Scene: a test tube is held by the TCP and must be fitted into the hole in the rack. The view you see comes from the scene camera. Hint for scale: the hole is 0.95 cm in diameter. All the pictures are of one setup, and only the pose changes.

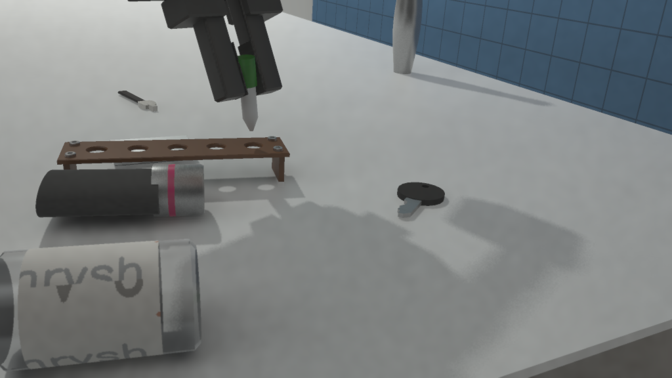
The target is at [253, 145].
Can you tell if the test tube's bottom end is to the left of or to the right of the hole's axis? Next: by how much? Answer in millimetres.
Left, 1.2 mm

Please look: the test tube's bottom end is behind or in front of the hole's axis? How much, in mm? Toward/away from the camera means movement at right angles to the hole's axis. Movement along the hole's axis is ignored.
Behind, 1.2 mm
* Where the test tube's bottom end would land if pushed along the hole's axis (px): [251, 144]
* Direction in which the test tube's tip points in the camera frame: [0.02, 0.89, 0.46]

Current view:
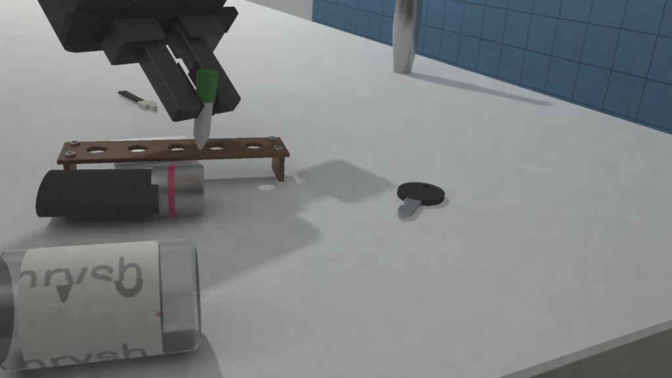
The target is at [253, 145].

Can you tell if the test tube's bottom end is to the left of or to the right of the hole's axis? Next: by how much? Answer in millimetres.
Left, 27.9 mm

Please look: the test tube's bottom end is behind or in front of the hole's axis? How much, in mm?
In front, 13.3 mm
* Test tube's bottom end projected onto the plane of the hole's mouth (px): [200, 153]
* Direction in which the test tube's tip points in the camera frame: [-0.17, 0.93, 0.32]

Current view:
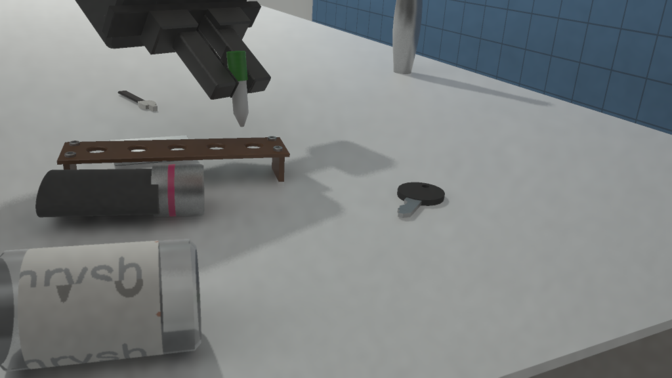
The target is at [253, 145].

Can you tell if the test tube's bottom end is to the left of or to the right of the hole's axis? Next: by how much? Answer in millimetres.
Left, 6.2 mm

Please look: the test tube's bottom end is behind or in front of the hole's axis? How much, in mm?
Behind, 7.2 mm
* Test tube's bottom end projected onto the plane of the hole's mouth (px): [242, 140]
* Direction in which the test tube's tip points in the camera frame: [0.04, 0.95, 0.30]
